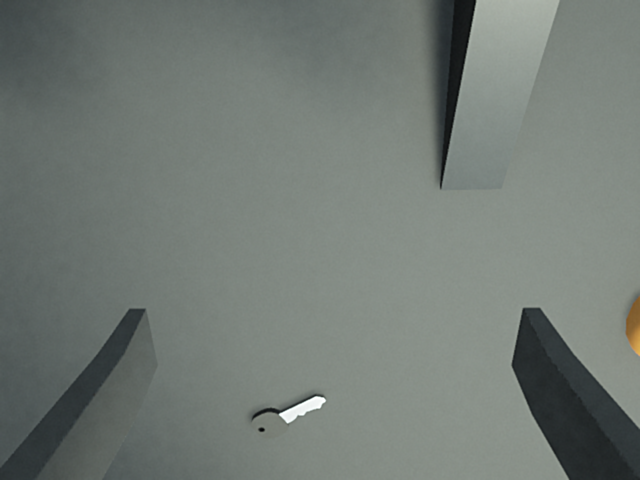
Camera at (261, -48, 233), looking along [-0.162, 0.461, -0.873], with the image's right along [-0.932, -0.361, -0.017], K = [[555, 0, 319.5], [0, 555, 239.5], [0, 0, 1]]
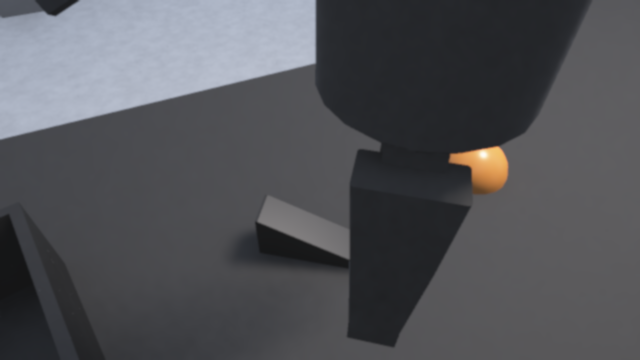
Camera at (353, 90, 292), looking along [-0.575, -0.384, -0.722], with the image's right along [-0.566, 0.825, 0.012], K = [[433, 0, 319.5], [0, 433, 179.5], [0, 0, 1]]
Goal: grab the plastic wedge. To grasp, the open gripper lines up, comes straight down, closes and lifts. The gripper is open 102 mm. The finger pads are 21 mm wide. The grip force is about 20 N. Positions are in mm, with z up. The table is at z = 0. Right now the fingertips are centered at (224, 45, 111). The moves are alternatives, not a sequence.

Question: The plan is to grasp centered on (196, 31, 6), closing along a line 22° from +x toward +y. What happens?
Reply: It slips out of the fingers as they lift.

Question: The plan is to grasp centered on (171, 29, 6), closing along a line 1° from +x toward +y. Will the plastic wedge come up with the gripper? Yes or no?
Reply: No

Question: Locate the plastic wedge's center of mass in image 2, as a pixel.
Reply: (304, 236)

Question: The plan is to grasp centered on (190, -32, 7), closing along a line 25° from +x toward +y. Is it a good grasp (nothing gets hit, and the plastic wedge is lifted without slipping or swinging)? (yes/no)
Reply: yes

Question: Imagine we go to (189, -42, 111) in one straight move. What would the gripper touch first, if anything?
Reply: Nothing

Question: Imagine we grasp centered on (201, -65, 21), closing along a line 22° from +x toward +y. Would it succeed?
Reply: Yes
